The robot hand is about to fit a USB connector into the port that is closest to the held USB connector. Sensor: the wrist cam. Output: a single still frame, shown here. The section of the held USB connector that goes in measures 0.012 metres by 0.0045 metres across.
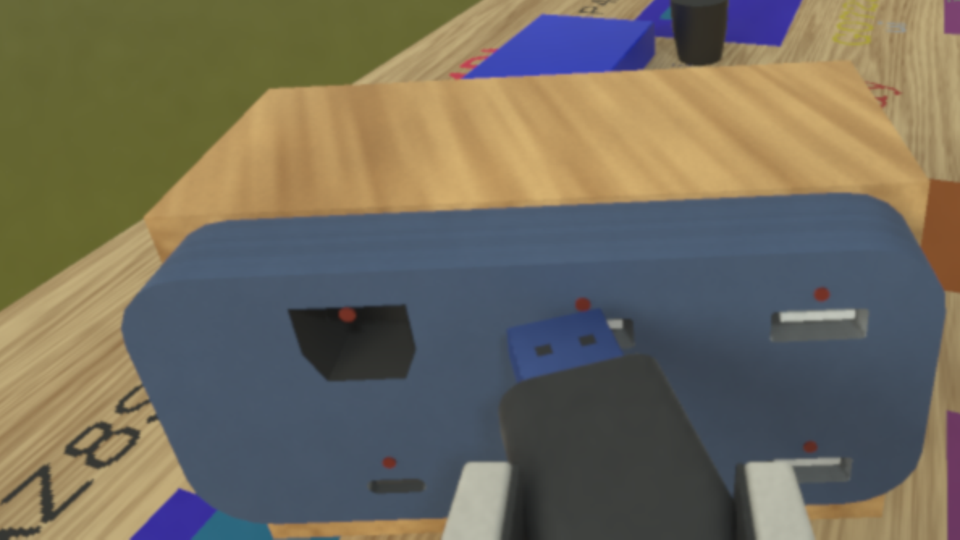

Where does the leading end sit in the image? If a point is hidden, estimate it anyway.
(555, 331)
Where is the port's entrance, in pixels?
(586, 335)
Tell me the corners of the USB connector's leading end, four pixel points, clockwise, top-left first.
(506, 326), (600, 306), (601, 335), (508, 356)
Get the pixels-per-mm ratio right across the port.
7.6
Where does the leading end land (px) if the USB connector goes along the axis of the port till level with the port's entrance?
(557, 310)
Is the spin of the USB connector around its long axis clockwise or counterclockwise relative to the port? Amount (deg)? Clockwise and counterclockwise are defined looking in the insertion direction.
Clockwise, 3°
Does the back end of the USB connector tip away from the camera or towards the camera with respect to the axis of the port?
Towards
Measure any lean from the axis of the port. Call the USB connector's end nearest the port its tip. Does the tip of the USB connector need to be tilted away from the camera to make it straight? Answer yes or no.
no
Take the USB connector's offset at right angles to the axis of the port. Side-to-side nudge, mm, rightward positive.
4.0 mm
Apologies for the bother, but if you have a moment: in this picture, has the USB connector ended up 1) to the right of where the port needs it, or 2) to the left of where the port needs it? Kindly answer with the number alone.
2
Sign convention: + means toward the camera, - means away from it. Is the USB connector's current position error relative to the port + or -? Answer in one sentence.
The error is +.
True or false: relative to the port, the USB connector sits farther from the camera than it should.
False
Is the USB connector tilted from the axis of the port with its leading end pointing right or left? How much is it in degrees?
Left, 18°
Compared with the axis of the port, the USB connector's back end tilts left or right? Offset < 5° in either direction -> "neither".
Right
